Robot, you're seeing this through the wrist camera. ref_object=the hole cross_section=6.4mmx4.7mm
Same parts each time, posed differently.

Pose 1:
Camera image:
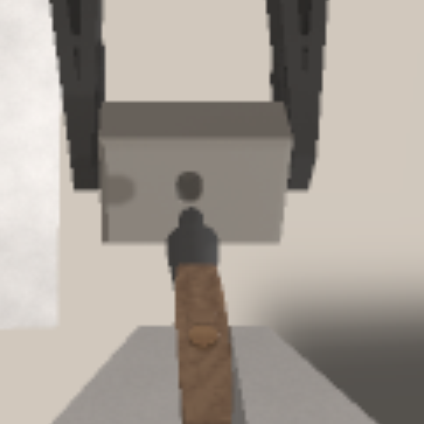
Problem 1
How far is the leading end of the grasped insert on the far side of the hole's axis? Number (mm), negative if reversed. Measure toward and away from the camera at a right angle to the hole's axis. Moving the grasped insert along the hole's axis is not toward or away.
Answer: 0.0
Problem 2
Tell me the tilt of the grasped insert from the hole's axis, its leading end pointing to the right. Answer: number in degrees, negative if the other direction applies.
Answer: 0
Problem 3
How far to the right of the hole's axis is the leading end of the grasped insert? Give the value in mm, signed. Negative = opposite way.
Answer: 0.0
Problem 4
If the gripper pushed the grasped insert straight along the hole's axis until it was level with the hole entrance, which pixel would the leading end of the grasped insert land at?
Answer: (188, 187)
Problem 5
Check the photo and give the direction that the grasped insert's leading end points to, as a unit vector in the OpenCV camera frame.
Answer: [0.00, -0.67, 0.74]

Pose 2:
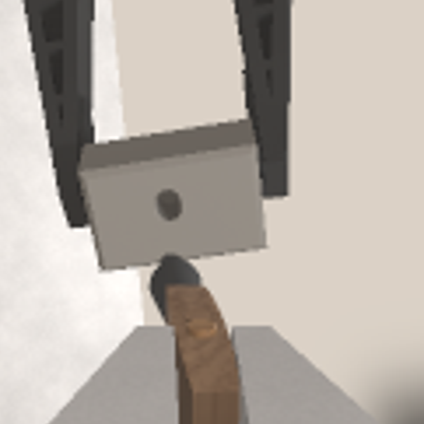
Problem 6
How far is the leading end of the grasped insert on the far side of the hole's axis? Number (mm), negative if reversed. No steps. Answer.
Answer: +3.2
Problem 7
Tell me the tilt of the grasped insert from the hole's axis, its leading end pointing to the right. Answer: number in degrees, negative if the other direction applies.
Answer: -6
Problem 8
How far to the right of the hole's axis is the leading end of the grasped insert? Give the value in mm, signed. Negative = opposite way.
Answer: +0.4
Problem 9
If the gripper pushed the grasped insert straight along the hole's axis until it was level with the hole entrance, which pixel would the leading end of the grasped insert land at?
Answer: (170, 220)
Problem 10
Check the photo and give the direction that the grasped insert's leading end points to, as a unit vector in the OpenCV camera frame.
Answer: [-0.08, -0.48, 0.88]

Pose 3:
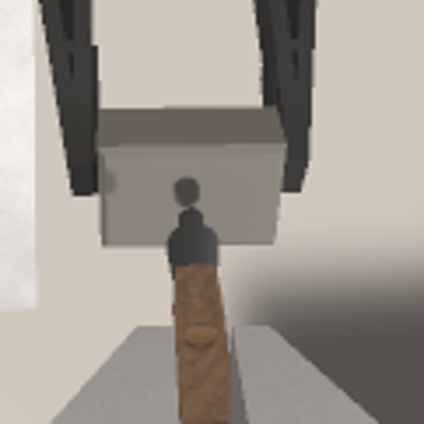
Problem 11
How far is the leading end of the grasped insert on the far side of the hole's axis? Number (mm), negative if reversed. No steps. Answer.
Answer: -3.0
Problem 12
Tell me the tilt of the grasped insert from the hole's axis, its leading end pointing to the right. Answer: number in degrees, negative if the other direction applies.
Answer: +2
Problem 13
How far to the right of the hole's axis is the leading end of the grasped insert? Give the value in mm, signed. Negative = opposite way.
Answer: +0.3
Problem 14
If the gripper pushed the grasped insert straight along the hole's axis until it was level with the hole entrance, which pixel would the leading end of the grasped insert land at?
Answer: (185, 178)
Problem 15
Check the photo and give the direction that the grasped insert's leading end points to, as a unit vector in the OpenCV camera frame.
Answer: [0.00, -0.67, 0.74]

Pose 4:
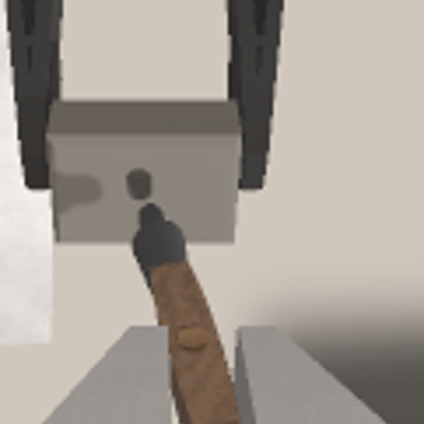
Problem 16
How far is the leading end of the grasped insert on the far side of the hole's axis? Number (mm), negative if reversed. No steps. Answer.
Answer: +0.2
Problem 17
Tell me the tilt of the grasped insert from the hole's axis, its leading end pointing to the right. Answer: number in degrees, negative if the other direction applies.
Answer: -9
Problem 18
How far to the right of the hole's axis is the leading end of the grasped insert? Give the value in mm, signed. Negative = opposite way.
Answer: +2.0
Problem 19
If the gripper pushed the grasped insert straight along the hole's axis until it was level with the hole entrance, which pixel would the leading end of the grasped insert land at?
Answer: (149, 187)
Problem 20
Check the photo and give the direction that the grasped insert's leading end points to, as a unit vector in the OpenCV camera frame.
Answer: [-0.16, -0.68, 0.71]

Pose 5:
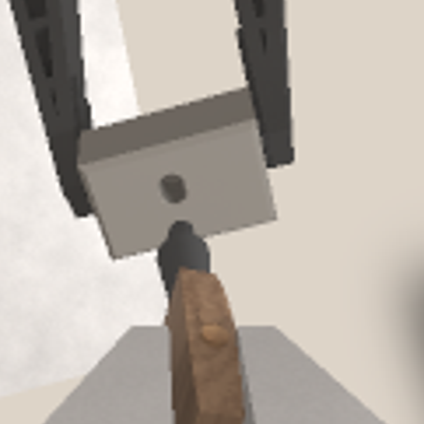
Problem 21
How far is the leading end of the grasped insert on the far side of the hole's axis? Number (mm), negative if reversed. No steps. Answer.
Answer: -1.4
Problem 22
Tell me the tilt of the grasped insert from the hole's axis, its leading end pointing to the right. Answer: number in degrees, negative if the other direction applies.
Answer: -2
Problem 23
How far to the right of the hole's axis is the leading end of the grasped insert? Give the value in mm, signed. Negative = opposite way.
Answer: +0.7
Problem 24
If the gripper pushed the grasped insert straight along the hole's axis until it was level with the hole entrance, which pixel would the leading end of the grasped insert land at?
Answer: (175, 183)
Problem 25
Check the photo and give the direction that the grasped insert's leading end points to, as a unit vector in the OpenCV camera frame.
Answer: [-0.04, -0.62, 0.78]

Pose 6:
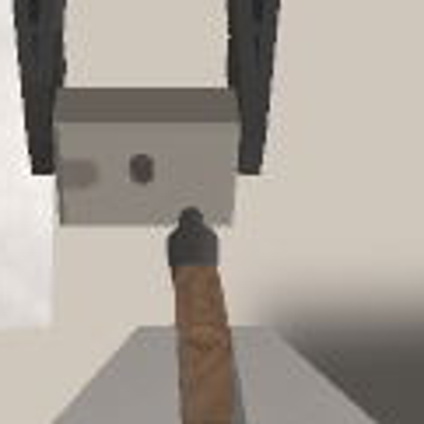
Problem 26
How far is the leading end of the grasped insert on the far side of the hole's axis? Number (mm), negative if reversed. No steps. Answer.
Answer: +0.4
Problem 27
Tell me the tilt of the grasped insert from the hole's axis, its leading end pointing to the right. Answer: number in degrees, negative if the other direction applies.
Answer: 0
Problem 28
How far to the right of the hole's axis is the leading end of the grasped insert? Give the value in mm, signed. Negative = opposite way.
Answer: +8.8
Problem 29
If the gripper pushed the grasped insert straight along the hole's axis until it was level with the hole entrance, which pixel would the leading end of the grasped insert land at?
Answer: (187, 170)
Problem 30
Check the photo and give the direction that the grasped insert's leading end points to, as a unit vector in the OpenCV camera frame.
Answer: [0.00, -0.67, 0.74]

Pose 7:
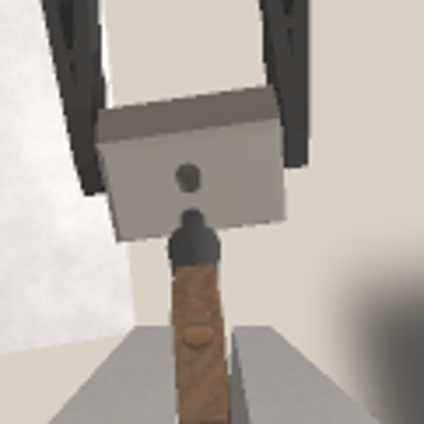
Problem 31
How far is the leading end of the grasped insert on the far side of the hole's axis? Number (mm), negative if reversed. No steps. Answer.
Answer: -2.1
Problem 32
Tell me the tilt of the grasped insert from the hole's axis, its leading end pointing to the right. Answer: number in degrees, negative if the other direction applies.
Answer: 0
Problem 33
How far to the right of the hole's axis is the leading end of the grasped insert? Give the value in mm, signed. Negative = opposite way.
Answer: +0.3
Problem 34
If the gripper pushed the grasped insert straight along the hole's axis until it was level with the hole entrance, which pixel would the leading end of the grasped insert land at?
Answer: (188, 169)
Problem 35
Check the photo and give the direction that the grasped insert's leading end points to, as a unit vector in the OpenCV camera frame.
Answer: [0.01, -0.67, 0.75]
